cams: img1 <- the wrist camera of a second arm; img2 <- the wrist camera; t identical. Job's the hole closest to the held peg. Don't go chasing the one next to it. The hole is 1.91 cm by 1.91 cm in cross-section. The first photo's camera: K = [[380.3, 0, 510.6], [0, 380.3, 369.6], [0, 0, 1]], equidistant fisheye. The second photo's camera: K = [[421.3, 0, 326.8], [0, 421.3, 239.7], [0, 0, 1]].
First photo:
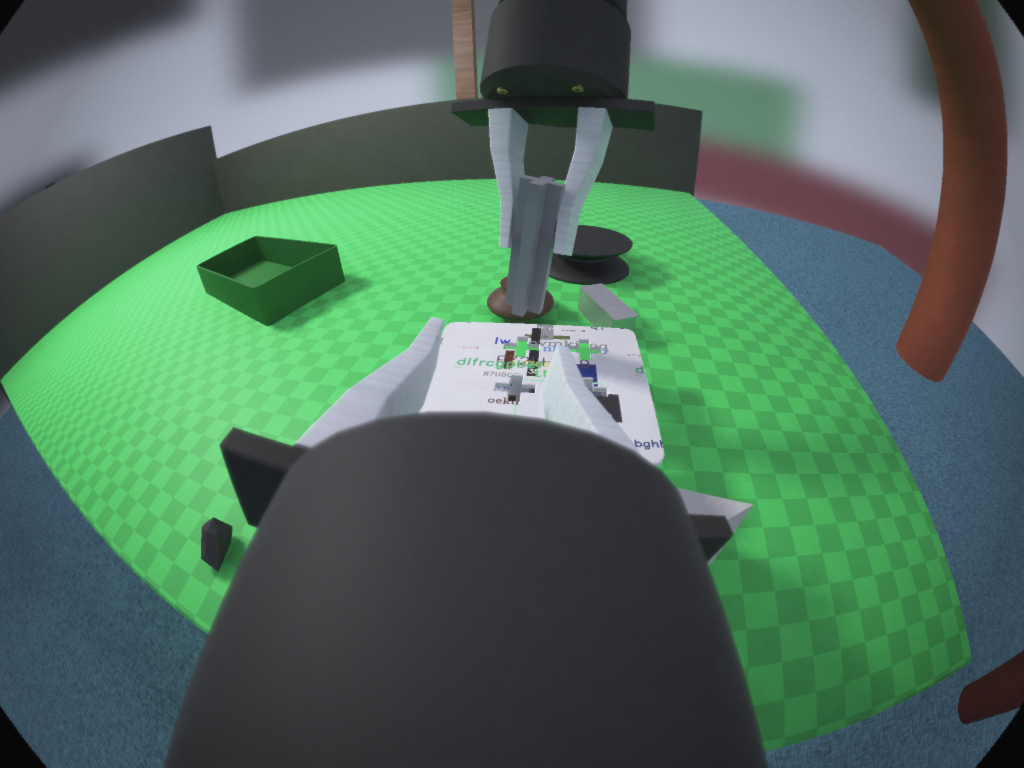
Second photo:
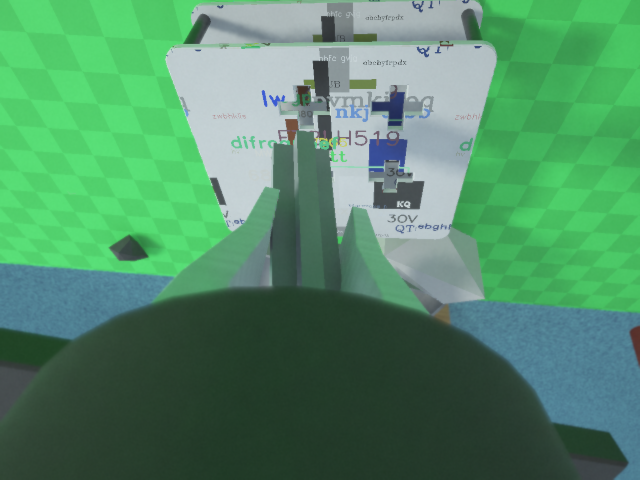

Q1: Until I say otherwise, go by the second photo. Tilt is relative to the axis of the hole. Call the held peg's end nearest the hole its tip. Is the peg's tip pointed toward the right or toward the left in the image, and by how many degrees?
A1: Toward the left, 8.6°
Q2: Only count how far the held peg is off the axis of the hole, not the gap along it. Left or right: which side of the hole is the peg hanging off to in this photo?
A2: right
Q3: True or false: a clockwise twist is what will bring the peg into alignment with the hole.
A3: False
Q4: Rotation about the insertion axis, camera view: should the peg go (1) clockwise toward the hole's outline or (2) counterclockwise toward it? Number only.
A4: 2
